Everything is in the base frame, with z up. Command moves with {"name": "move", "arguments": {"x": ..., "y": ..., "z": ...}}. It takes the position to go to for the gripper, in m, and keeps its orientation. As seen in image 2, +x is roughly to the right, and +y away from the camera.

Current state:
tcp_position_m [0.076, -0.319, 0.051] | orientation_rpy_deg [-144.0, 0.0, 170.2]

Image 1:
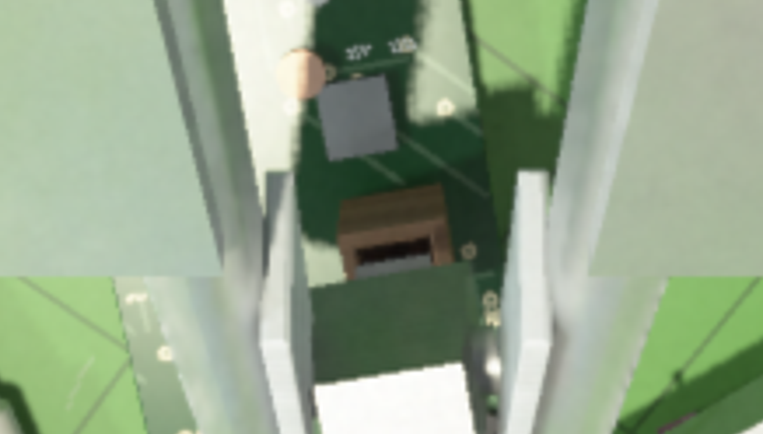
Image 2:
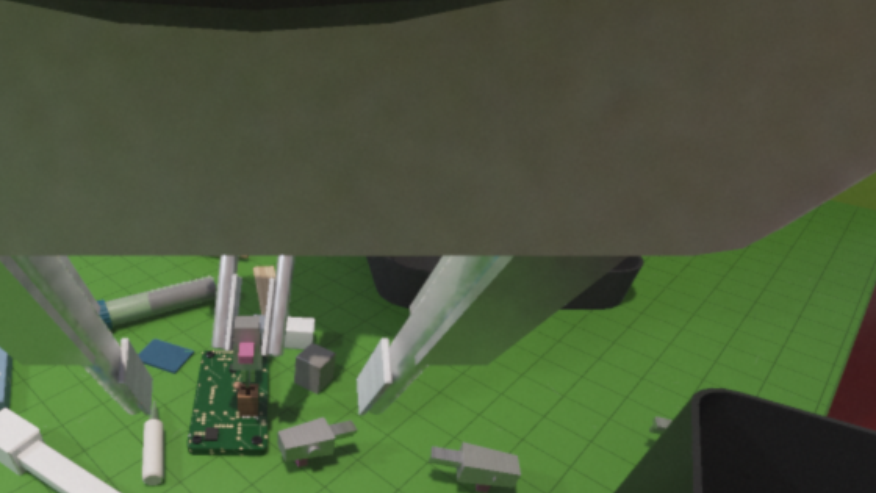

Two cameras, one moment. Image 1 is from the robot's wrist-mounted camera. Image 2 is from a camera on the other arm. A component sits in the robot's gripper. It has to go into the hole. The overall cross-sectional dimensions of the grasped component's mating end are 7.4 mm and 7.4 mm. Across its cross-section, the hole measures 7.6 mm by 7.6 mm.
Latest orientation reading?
[-144.0, 0.0, 170.2]
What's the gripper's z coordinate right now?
0.051
